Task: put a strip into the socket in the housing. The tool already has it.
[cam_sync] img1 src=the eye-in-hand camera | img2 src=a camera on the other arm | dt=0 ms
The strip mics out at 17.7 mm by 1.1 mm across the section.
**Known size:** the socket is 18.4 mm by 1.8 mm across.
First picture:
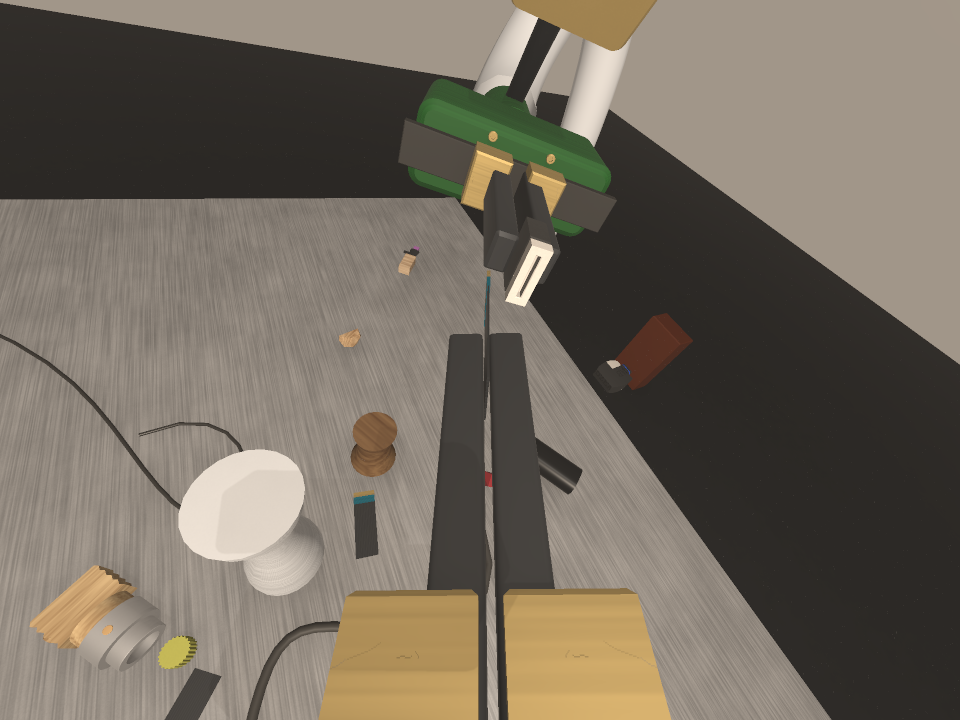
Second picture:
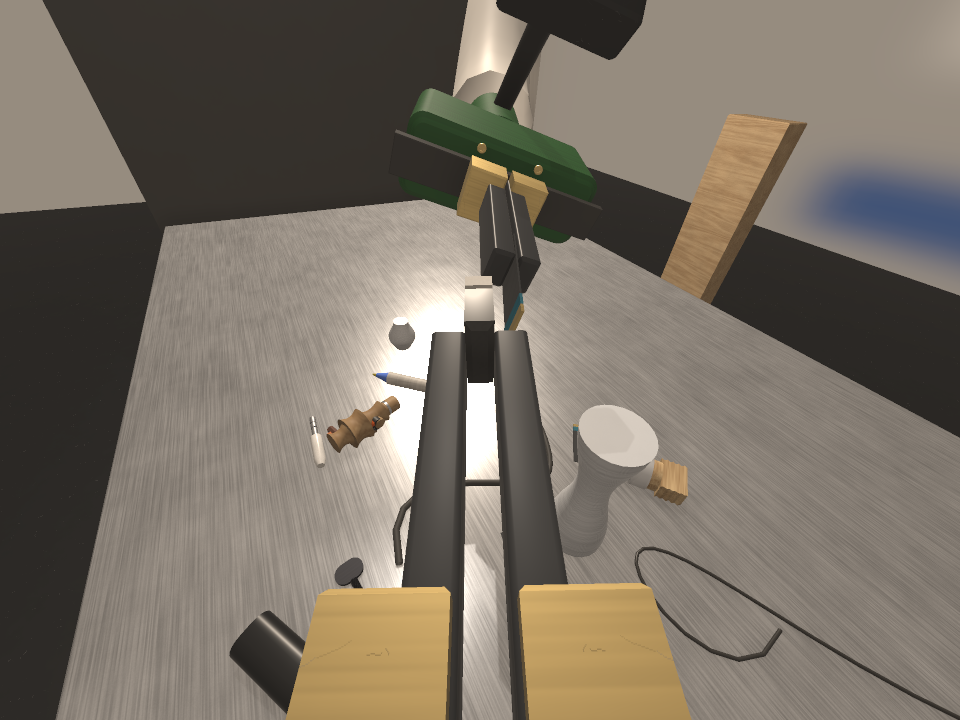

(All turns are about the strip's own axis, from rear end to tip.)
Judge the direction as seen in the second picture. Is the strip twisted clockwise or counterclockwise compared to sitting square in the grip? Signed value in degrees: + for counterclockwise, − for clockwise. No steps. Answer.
4

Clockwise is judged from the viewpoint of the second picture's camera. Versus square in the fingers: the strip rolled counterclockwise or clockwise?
Counterclockwise

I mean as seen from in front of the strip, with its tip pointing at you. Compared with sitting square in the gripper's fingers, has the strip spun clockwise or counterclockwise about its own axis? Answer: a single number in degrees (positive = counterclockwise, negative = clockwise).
4
